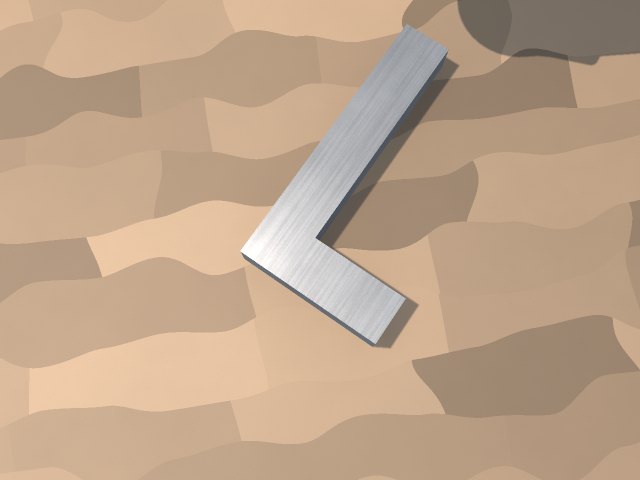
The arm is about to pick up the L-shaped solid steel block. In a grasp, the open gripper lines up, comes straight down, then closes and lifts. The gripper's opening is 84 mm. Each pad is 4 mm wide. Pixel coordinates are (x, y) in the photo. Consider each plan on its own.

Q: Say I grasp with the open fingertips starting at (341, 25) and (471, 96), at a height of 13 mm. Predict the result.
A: It swings in the fingers, since they grip too far from its center of mass.

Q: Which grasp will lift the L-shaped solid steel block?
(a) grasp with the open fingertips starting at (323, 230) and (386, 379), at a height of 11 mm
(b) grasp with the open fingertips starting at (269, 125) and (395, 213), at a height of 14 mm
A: (b)

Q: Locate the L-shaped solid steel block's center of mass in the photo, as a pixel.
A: (346, 188)

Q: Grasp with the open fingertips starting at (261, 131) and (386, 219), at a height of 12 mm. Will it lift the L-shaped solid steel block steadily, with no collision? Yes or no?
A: Yes

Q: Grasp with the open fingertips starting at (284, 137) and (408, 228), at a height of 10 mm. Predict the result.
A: It's held firmly, and lifts cleanly.

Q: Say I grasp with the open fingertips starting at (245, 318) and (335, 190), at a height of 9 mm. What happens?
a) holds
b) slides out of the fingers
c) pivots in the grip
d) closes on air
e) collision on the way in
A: e

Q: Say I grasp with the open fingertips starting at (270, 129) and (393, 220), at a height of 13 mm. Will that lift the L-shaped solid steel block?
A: Yes

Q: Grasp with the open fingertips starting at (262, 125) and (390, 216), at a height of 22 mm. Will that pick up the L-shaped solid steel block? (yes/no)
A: no
